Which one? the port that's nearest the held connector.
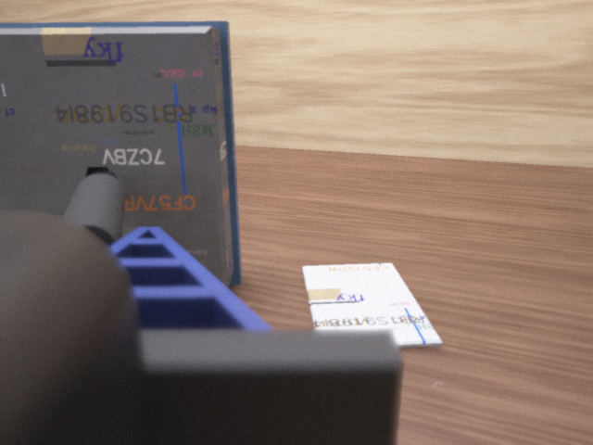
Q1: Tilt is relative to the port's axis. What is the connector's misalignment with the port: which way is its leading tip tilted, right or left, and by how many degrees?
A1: Left, 17 degrees
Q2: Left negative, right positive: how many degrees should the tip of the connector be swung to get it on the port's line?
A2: 17°
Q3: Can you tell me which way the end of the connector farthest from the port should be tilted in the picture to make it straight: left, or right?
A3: Left
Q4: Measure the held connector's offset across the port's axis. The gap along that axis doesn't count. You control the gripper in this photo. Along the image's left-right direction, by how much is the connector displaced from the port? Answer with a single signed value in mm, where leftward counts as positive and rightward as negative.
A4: -4.2 mm
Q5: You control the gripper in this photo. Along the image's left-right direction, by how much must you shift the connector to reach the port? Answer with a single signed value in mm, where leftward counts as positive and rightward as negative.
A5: +4.2 mm
